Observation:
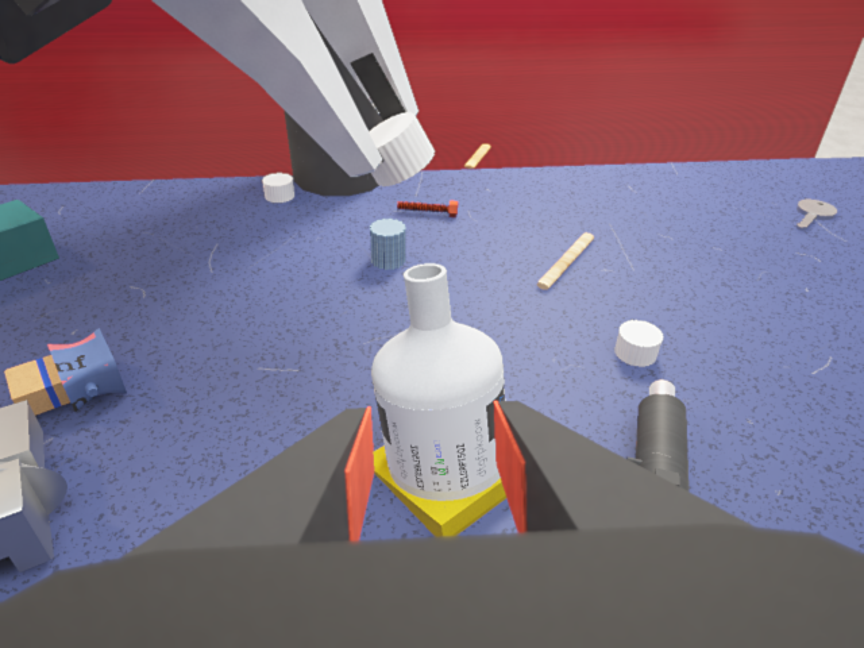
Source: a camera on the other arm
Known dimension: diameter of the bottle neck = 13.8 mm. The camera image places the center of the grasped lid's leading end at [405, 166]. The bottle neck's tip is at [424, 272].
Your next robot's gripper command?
Tilt the grasped lid's tail end 22 degrees to the right and 8 degrees away from the viewer, pivoting on its leading end. Shift the grasped lid 2 mm to the right and 1 mm toward the viewer. Then guide it straight on.

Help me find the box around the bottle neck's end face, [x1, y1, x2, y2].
[403, 263, 445, 281]

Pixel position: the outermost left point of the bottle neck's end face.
[403, 274]

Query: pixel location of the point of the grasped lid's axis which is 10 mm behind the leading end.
[388, 138]

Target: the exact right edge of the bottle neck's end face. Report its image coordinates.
[445, 269]

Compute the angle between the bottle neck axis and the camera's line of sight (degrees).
67

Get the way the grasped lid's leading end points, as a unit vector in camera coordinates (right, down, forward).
[0.47, 0.70, 0.54]

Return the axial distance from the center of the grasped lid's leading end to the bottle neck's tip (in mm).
34

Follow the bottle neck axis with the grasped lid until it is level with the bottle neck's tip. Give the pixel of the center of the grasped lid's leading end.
[419, 271]

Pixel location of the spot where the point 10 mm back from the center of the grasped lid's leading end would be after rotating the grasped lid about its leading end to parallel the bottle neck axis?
[400, 132]
